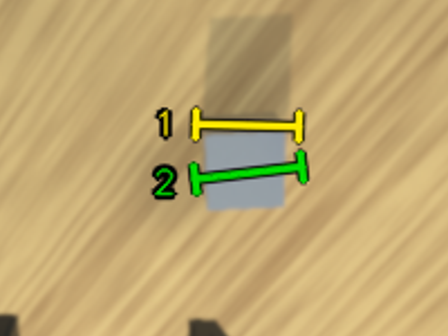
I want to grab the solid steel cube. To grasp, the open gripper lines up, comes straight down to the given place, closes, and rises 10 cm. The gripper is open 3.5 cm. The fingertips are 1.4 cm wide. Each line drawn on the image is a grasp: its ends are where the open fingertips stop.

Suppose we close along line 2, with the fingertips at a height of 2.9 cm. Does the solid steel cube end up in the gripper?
No
